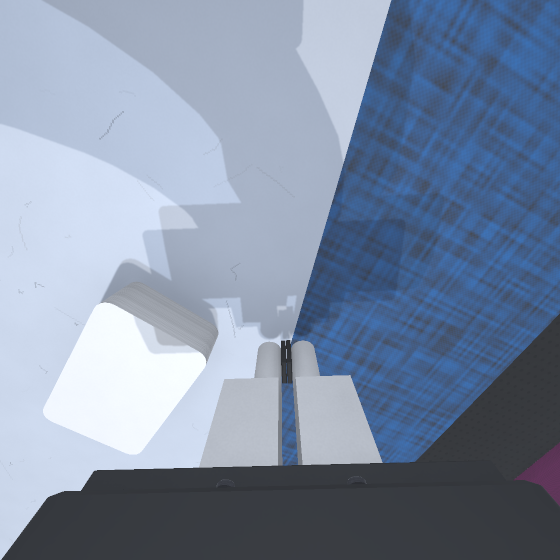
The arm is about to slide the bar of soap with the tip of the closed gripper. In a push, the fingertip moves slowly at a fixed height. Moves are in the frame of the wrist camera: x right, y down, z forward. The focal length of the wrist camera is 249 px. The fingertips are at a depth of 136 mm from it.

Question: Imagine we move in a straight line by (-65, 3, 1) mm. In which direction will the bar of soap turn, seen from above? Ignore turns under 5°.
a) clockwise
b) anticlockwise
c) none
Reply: b

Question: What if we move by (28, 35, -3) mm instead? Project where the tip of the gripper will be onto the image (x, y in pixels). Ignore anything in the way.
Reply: (338, 415)

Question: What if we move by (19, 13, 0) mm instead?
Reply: (320, 372)

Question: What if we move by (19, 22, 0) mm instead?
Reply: (321, 390)

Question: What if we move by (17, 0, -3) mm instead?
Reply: (317, 351)
